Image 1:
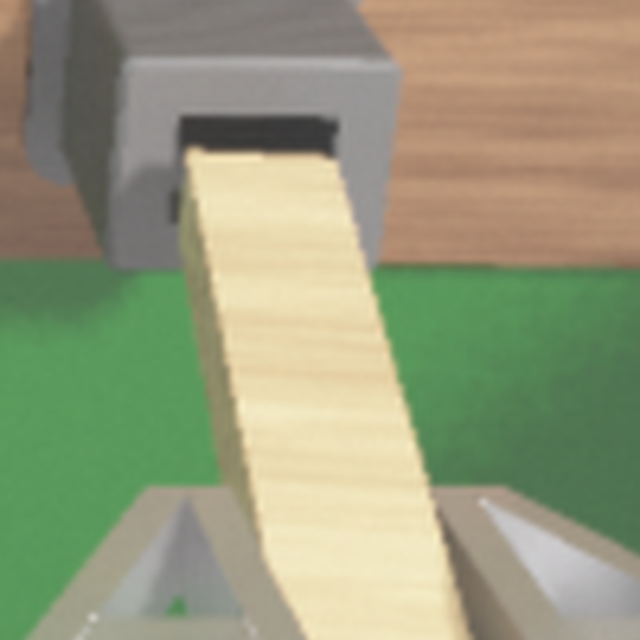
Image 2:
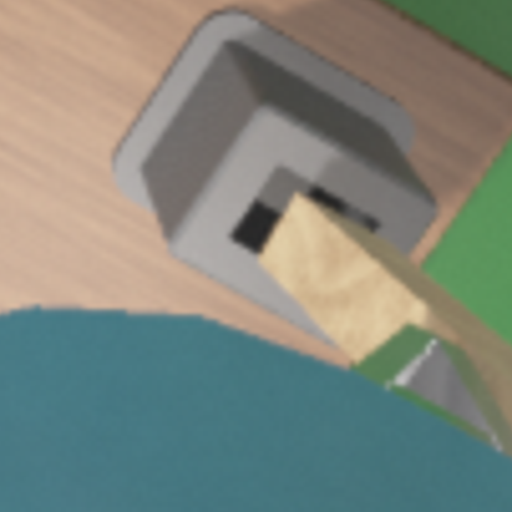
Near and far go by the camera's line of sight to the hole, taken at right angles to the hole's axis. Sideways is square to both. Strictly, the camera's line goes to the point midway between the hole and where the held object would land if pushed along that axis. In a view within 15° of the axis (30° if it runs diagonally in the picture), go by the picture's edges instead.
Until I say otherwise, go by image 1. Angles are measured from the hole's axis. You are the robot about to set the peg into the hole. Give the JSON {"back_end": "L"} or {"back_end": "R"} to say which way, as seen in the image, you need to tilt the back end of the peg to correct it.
{"back_end": "R"}
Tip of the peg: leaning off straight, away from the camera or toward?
Toward
